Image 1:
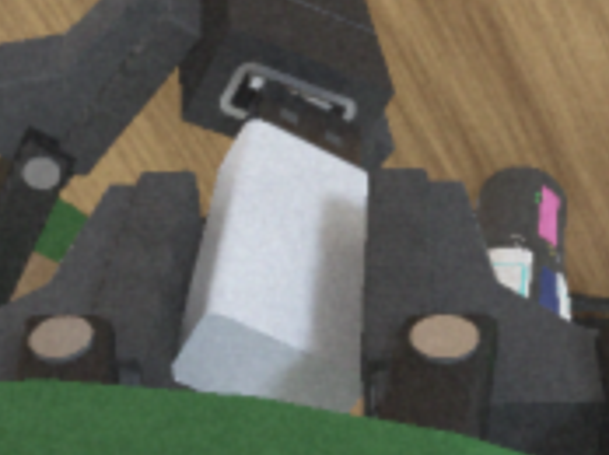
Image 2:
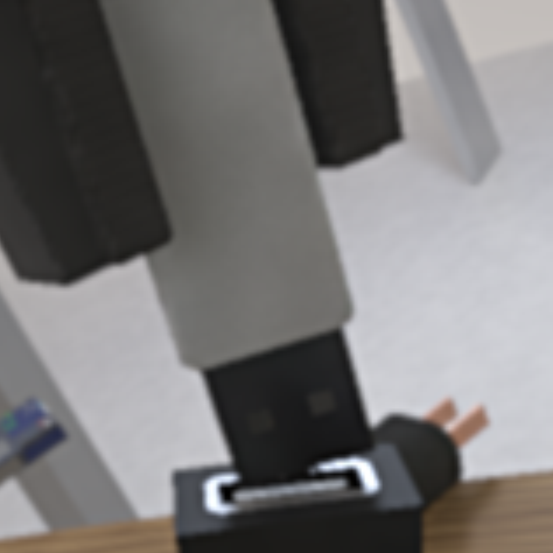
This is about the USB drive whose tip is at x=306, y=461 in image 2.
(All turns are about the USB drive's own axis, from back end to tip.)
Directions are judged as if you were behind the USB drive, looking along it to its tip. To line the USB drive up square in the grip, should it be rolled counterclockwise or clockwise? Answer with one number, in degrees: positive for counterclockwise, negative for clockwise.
31
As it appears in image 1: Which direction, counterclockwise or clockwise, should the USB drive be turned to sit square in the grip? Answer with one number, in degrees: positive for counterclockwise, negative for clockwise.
31
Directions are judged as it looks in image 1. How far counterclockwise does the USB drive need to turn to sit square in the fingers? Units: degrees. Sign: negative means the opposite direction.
31
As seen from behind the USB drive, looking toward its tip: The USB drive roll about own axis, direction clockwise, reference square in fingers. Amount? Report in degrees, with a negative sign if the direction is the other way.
31
